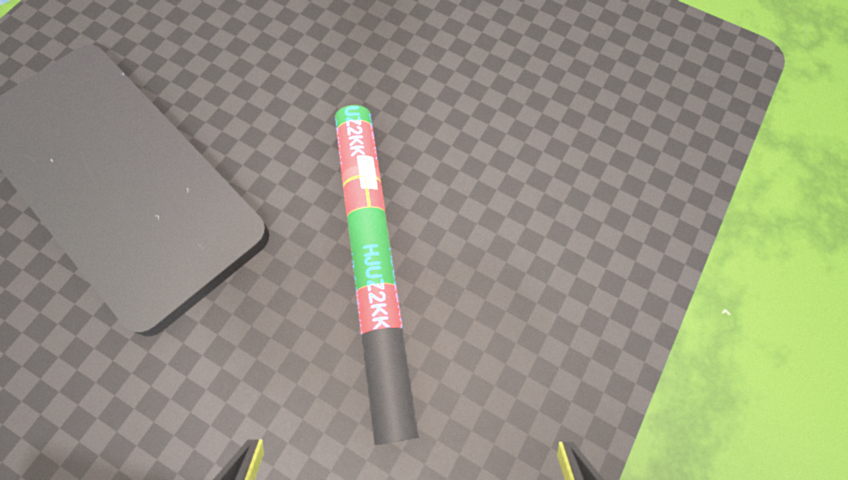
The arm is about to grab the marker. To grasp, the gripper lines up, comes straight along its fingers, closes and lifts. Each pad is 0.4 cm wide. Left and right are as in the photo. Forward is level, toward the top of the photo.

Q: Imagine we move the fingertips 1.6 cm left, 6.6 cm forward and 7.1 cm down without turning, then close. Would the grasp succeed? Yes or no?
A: Yes

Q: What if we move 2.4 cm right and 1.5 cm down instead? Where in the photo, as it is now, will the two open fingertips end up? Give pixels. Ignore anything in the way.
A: (372, 446) and (634, 448)

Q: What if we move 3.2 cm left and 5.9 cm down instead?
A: (213, 446) and (419, 448)

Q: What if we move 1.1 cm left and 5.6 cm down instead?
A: (274, 446) and (482, 448)
